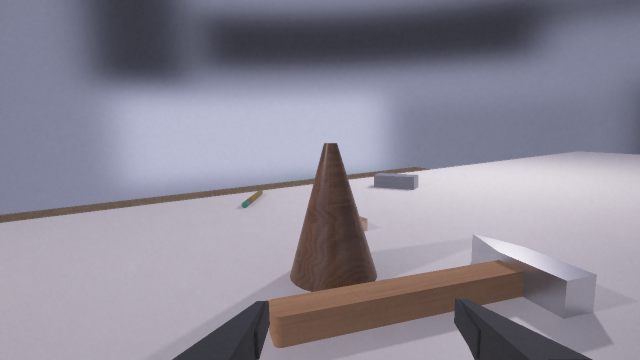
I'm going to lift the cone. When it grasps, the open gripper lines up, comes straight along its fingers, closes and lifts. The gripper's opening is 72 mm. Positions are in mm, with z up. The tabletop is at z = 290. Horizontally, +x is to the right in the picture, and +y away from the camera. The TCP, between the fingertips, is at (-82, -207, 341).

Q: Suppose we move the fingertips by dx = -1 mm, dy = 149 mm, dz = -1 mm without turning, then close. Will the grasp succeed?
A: Yes.

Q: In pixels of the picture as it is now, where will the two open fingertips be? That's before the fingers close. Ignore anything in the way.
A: (293, 216) and (384, 215)

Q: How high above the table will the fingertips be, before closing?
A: 50 mm
